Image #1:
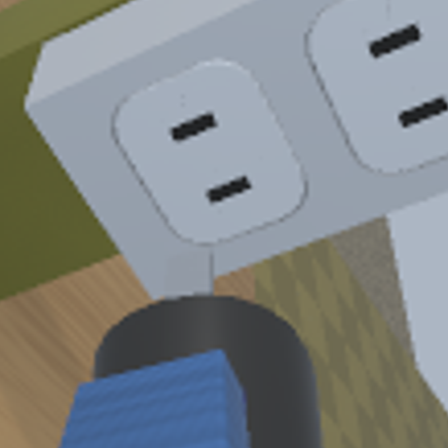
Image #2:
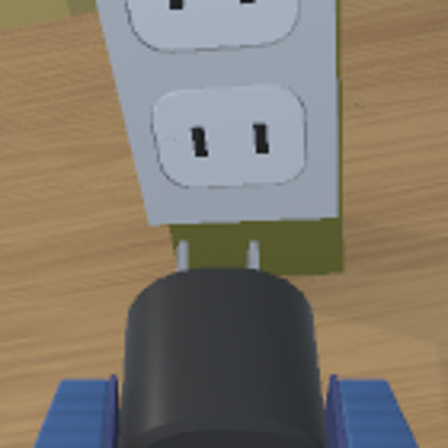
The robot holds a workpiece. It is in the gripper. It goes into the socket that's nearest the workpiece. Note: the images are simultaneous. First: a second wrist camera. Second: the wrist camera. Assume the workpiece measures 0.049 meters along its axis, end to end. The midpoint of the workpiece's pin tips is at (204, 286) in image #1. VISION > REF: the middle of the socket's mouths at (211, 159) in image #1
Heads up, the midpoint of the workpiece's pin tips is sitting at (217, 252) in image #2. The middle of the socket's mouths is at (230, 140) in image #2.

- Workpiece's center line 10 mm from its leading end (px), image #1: (205, 337)
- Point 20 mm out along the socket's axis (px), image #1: (204, 233)
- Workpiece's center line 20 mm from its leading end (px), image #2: (219, 334)
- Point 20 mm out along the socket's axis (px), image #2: (222, 207)
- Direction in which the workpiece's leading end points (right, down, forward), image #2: [0.00, -0.78, 0.63]
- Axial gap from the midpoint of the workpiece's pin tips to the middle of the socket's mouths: 33 mm
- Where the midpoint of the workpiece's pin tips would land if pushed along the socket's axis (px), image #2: (229, 137)
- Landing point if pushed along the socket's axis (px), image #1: (215, 158)
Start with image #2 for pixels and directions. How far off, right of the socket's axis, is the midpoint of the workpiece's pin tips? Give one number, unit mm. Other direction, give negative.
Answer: 0
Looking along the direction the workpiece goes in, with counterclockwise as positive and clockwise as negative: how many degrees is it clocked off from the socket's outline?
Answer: -8.0°
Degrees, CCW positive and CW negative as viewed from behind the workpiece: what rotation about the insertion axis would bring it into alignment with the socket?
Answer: 8.0°
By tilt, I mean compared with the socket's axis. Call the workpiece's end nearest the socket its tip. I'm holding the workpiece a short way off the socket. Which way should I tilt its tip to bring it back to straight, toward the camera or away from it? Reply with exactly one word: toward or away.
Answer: toward
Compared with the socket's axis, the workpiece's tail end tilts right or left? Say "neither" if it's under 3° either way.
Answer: Right
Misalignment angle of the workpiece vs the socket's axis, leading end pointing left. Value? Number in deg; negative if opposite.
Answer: 5.2
